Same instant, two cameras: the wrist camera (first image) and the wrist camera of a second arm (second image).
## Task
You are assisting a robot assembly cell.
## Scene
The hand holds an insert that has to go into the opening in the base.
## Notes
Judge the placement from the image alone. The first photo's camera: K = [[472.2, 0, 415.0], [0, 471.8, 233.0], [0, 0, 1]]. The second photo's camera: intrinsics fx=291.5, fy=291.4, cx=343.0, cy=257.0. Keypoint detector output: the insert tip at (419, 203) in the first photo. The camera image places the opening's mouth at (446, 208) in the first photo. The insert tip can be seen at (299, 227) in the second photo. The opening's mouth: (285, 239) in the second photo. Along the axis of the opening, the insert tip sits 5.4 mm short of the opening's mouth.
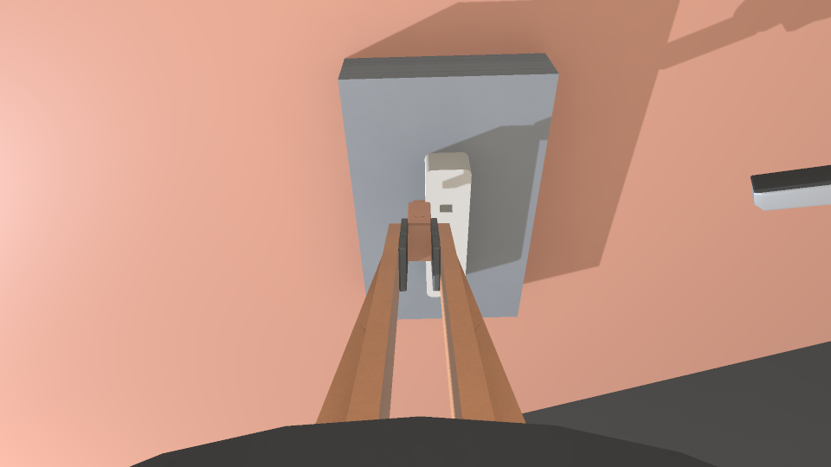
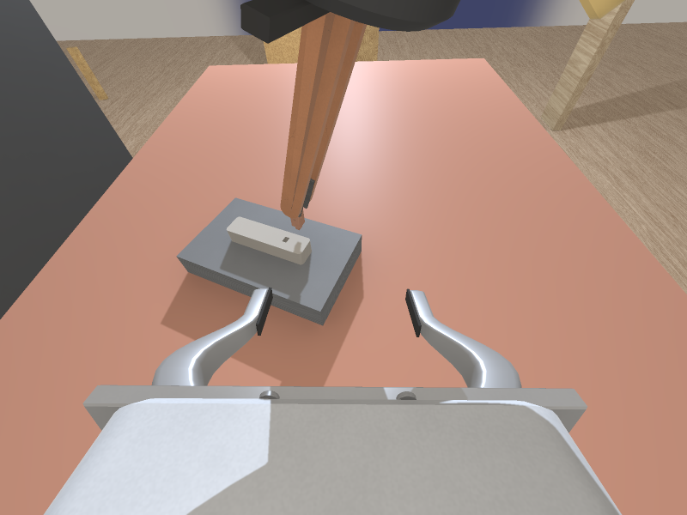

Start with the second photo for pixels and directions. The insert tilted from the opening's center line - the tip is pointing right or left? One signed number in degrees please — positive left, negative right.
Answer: +2
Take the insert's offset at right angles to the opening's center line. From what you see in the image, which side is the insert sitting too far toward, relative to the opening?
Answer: The right
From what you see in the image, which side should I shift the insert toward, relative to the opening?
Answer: The left
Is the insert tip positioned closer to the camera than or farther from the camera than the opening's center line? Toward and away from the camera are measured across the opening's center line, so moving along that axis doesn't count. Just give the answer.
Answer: farther
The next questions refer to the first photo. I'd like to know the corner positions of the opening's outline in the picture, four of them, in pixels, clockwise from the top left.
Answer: (439, 204), (452, 204), (452, 212), (439, 212)
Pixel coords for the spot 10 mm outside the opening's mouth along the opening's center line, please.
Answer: (447, 223)
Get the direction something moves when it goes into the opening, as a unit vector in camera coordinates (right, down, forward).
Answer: [-0.01, -0.63, 0.77]
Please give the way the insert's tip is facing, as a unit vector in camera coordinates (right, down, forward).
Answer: [0.00, -0.61, 0.79]
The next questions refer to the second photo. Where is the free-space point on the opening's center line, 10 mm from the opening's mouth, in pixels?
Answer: (283, 230)
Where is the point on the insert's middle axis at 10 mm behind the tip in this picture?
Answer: (297, 218)
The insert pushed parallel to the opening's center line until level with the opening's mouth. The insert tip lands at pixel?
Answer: (300, 232)
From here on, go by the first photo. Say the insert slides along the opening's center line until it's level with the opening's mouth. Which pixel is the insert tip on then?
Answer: (419, 195)
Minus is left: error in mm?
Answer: -10.5 mm
